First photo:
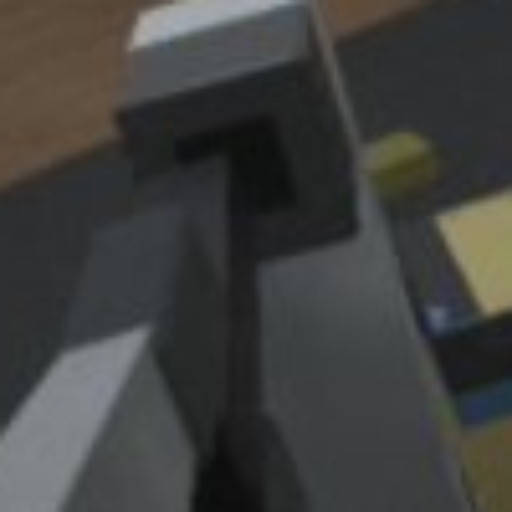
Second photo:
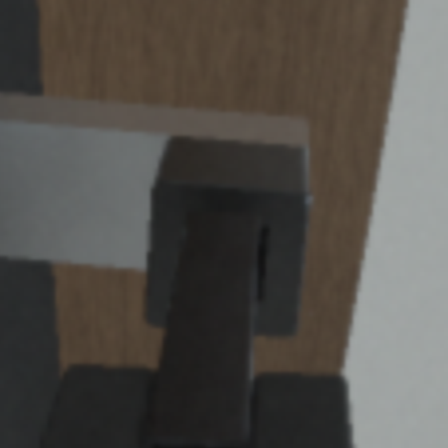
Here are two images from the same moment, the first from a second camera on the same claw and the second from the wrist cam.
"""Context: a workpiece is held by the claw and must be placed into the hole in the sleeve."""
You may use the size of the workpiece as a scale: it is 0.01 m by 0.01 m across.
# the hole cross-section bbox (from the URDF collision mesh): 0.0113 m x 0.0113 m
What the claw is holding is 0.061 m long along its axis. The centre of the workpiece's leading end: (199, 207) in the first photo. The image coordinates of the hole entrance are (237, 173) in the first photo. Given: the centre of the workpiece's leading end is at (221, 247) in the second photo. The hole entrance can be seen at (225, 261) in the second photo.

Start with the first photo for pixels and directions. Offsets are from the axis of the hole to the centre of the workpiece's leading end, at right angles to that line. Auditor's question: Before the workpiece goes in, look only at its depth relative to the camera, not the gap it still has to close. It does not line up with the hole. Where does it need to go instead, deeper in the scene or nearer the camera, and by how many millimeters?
Nearer the camera, 2.3 mm
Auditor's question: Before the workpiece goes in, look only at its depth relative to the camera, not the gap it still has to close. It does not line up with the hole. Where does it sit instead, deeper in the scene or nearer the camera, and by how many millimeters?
Deeper in the scene, 2.3 mm
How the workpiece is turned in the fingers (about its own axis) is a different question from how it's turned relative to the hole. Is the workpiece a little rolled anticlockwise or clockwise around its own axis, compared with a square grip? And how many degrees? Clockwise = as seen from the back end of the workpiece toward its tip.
0°
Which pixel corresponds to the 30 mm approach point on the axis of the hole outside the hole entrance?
(225, 281)
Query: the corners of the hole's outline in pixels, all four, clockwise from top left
(172, 140), (272, 112), (302, 206), (203, 233)
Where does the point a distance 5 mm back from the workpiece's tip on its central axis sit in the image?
(198, 224)
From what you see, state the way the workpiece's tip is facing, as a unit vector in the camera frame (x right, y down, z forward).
[-0.01, -0.26, 0.97]
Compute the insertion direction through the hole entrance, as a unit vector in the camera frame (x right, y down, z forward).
[0.03, -0.27, 0.96]
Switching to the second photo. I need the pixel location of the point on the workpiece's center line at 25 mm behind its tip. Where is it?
(213, 325)
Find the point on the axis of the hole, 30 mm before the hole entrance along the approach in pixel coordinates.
(216, 347)
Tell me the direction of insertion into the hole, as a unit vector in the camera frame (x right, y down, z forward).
[0.03, -0.27, 0.96]
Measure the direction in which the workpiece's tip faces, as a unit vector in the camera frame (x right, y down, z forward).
[0.03, -0.31, 0.95]
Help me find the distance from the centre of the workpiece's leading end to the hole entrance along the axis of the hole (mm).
5.8
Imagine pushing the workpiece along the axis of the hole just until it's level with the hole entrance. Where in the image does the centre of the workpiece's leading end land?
(223, 233)
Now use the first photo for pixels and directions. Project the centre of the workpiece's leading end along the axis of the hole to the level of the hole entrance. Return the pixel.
(202, 189)
